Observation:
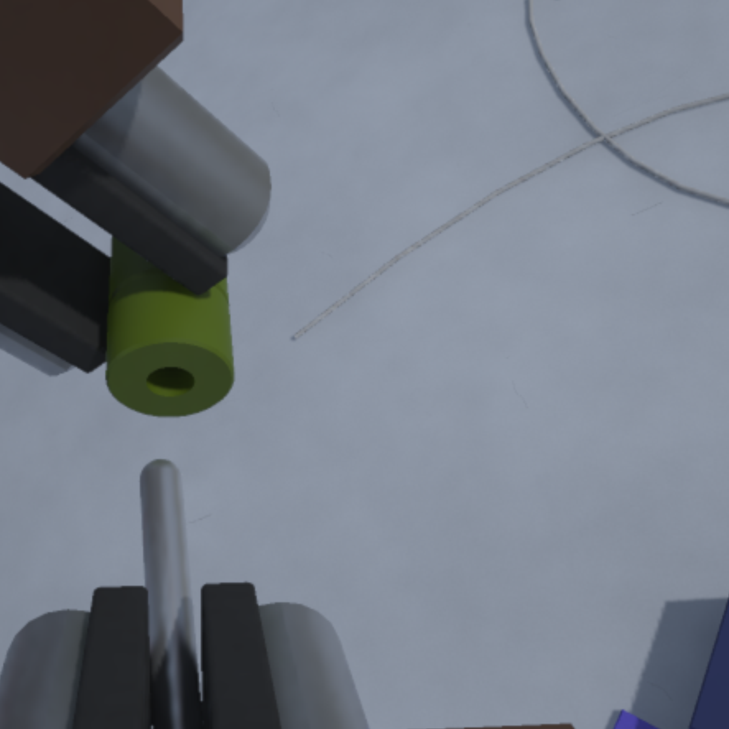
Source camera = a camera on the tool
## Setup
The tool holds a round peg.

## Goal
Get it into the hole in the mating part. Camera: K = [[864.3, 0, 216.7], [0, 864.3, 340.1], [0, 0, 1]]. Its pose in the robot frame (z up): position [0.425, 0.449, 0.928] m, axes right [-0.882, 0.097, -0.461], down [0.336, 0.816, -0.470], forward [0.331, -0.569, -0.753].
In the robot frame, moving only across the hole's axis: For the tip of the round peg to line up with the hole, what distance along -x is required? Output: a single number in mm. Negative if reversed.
3

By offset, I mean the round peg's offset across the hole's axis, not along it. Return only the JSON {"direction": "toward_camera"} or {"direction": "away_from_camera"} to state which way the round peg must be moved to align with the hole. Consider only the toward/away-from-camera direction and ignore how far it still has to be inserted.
{"direction": "toward_camera"}

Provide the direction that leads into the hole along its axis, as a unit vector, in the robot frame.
[0.00, -0.99, -0.10]

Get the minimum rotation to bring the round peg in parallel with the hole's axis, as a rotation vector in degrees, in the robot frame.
[3, 0, -2]

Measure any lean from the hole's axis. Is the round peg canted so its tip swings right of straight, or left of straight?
Left

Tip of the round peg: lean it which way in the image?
Right

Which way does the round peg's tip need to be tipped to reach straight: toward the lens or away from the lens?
Away from the lens, by 2°.

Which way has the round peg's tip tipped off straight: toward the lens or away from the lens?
Toward the lens, by 2°.

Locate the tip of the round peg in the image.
[159, 461]

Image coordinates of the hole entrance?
[170, 381]

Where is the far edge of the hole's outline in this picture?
[170, 396]

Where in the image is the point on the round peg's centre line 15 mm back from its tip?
[167, 579]

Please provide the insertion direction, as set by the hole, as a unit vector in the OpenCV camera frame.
[-0.05, -0.76, 0.64]

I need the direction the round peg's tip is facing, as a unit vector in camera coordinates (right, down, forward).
[-0.10, -0.78, 0.62]

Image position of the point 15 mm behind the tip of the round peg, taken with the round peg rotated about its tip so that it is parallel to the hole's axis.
[160, 578]

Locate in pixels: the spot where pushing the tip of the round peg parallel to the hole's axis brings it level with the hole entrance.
[159, 399]
